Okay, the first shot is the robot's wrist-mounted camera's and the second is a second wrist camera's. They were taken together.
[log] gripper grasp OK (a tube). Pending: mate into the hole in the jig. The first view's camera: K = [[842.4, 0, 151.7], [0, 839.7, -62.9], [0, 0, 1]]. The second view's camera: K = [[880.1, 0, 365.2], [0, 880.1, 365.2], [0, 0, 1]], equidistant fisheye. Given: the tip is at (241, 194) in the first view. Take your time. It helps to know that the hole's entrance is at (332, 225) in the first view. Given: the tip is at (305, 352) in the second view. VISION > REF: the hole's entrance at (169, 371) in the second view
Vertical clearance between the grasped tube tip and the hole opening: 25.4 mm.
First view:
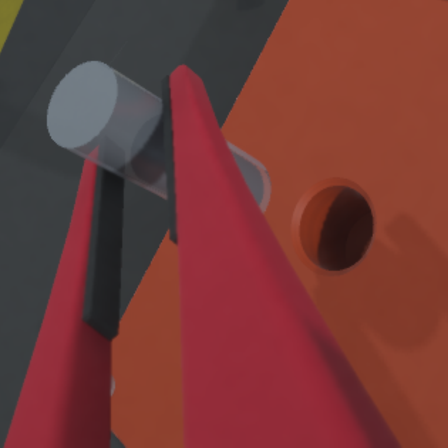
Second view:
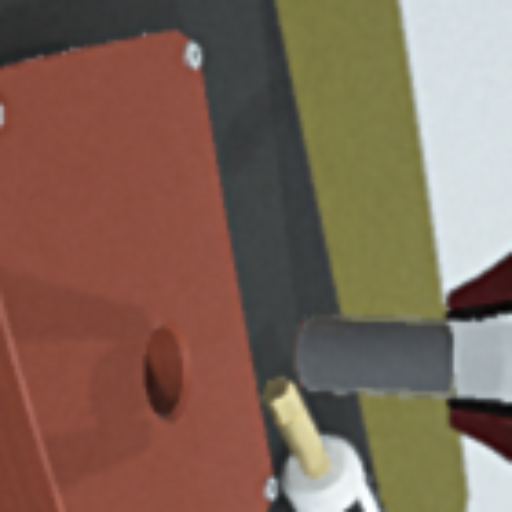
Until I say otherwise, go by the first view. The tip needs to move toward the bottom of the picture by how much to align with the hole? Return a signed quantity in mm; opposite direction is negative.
-2.2
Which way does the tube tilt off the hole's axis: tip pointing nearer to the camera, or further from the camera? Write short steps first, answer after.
Tip at (241, 194)
30 mm back along its center line: (135, 134)
If it were straight, that would be at (126, 138)
The difference has a component of 6.3 px nearer to the camera
At about 4.58 px/mm, that's 6.3 / 4.58 = 1.4 mm
Its back end leans asin(1.4 / 30) = 3° that way, so its tip points further from the camera
Answer: further
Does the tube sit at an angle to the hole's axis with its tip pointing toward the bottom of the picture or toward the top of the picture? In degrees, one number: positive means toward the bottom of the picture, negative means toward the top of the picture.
2
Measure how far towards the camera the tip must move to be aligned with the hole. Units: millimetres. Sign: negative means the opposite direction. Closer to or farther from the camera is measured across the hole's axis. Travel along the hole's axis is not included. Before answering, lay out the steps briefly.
The first view: tip at (241, 194), hole at (332, 225)
The second view: tip at (305, 352), hole at (169, 371)
Let g be the gap along the axis, d the offset away from the first view's camera, and s the offset downward in the first view
s ≈ 2.2 mm
In the first view it looks 15.7 mm out along the axis: 0.54 g + 0.84 d - 0.01 s = 15.7
In the second view it looks 22.9 mm out along the axis: 0.88 g + 0.41 d - 0.23 s = 22.9
Solving: g = 25.5 mm, d = 2.3 mm
Answer: 2.3
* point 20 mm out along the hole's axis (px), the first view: (273, 196)
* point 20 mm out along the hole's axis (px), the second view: (274, 370)
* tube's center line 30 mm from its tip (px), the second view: (483, 359)
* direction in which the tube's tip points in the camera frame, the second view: [-0.96, -0.04, 0.28]
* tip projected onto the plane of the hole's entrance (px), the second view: (171, 354)
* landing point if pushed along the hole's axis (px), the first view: (318, 231)
